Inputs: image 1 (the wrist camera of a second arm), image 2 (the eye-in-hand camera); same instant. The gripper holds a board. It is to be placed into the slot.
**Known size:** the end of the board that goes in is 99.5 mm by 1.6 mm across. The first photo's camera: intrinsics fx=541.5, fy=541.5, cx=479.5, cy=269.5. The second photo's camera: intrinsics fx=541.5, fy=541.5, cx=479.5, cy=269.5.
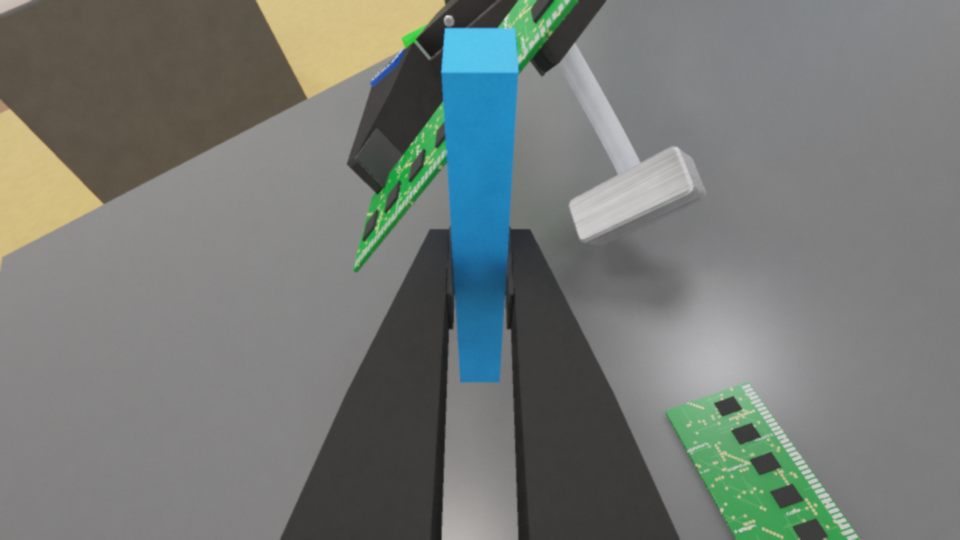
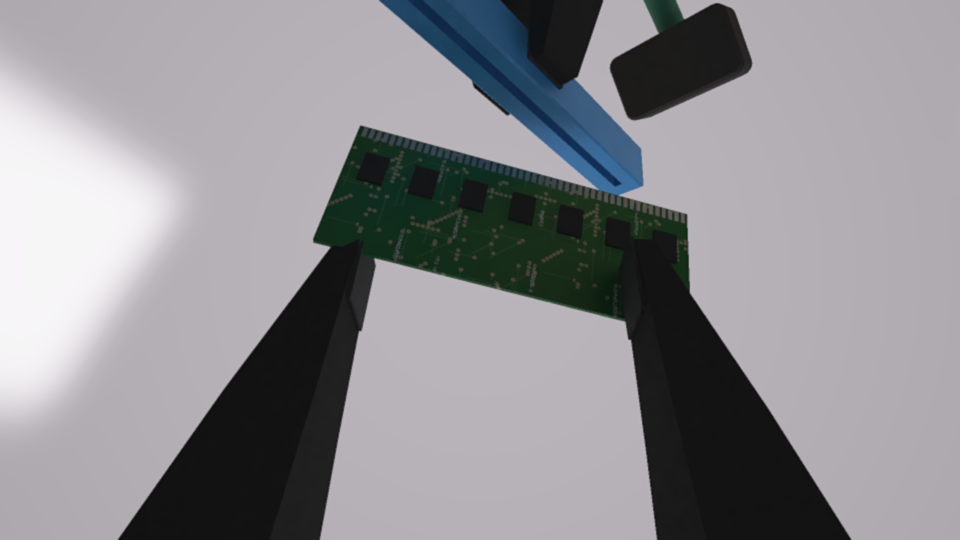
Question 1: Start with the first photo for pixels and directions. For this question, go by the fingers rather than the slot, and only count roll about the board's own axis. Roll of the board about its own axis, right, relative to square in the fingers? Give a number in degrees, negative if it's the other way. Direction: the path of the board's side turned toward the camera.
-12
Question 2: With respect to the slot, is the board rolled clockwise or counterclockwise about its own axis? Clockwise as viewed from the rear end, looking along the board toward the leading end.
Counterclockwise
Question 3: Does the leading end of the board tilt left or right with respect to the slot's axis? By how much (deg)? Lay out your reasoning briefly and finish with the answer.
Leading end at (444, 161)
10 mm back along its center line: (446, 142)
If it were straight, that would be at (445, 137)
The difference has a component of 0.4 px right
At about 3.62 px/mm, that's 0.4 / 3.62 = 0.1 mm
Its rear end leans asin(0.1 / 10) = 1° that way, so its leading end points left
Answer: 1° left
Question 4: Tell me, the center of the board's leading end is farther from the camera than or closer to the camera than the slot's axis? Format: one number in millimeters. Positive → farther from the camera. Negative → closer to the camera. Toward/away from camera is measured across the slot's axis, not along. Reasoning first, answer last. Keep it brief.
The first photo: leading end at (444, 161), slot at (481, 229)
The second photo: leading end at (526, 171), slot at (524, 100)
Let g be the gap along the axis, d the offset away from the first photo's camera, and s the offset to the right in the first photo
s ≈ -10.5 mm
In the first photo it looks 18.0 mm out along the axis: 0.73 g - 0.69 d - 0.03 s = 18.0
In the second photo it looks 1.6 mm across the axis (right is positive): -0.68 d + 0.73 s = 1.6
Solving: g = 11.3 mm, d = -13.6 mm
Answer: -13.6
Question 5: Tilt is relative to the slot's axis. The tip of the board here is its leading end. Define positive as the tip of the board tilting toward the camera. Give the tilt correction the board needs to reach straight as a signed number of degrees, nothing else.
-9
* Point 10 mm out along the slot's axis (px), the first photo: (481, 204)
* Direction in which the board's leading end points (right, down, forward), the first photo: [0.00, 0.67, -0.74]
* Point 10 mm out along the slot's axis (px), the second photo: (523, 128)
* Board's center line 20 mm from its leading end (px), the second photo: (517, 225)
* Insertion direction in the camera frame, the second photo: [0.07, -0.90, 0.43]
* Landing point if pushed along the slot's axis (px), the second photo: (528, 141)
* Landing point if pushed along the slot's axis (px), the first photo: (442, 190)
